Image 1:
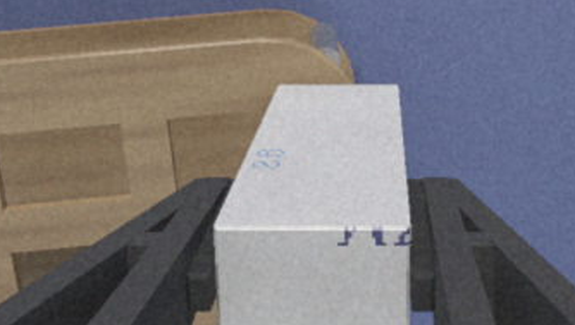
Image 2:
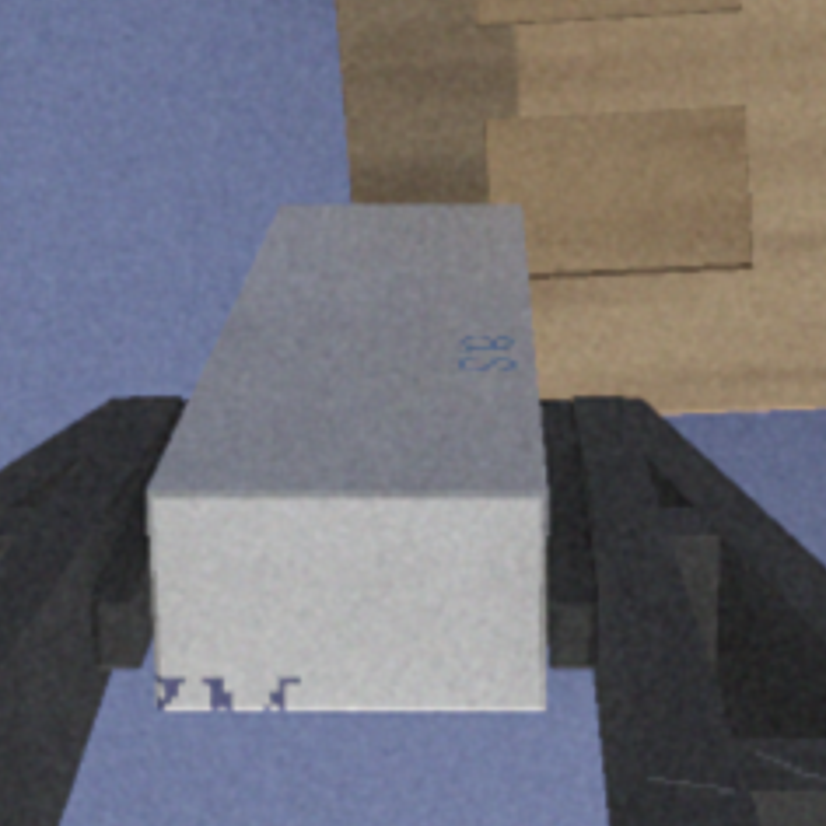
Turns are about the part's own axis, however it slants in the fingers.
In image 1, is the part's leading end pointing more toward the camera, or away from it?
away
